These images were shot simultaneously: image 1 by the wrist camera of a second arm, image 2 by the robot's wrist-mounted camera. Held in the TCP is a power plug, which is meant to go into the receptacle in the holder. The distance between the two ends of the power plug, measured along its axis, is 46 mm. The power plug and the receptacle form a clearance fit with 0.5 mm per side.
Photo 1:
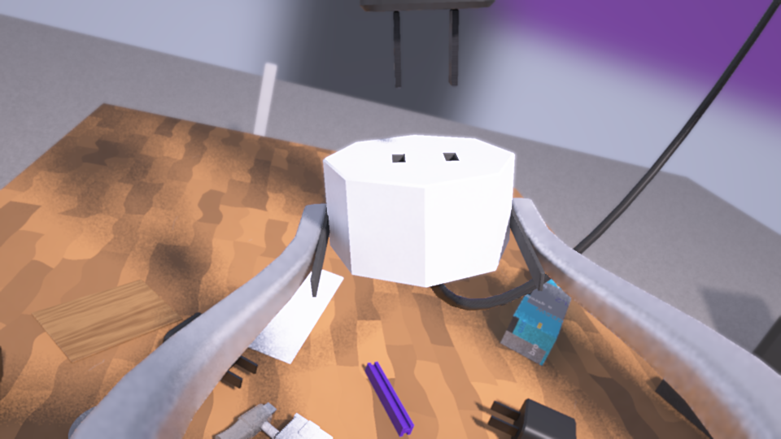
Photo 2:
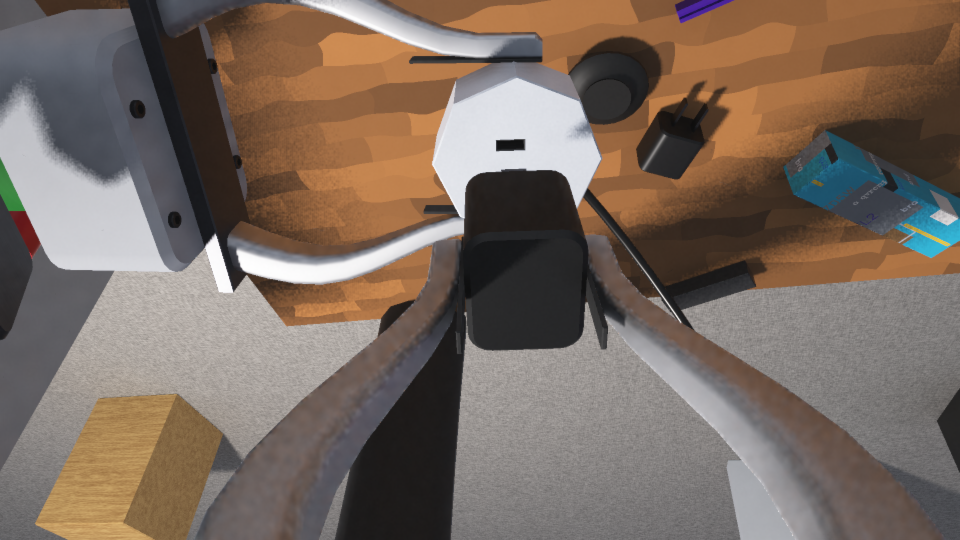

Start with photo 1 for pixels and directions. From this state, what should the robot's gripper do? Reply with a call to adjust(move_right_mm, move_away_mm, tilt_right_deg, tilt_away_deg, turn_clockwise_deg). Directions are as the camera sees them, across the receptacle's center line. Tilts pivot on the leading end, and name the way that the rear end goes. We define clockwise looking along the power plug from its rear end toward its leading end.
adjust(-0.3, 0.0, 0, 0, 0)
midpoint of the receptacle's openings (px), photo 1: (424, 157)
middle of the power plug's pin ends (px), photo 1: (425, 86)
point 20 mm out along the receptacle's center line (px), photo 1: (424, 72)
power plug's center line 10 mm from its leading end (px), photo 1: (425, 40)
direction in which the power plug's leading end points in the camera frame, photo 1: [0.03, 0.93, 0.37]
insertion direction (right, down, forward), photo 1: [0.03, 0.93, 0.37]
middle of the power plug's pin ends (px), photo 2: (513, 194)
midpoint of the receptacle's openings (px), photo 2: (510, 166)
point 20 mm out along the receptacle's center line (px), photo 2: (514, 198)
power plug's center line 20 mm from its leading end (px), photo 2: (518, 231)
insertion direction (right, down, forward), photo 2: [0.00, -0.53, 0.85]
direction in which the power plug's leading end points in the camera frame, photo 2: [-0.01, -0.53, 0.85]
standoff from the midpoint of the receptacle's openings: 17 mm
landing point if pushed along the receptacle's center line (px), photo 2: (511, 167)
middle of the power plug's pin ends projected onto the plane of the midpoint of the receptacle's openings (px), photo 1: (426, 157)
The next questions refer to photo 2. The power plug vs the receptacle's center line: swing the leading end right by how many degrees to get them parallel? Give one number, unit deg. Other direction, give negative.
0
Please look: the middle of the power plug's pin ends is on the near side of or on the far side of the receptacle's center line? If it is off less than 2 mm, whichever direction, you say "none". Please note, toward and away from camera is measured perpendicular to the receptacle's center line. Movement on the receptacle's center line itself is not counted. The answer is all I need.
none
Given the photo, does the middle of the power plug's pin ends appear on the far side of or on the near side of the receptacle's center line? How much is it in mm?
0 mm
